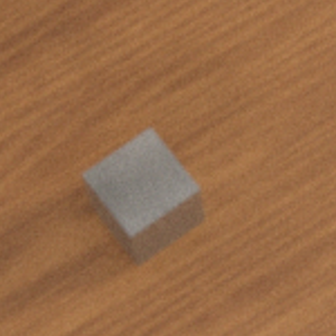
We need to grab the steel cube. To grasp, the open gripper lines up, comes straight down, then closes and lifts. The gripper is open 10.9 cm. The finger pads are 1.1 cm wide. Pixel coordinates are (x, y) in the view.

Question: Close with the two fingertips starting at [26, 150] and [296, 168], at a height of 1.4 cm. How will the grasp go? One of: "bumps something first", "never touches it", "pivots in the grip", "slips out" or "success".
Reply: slips out
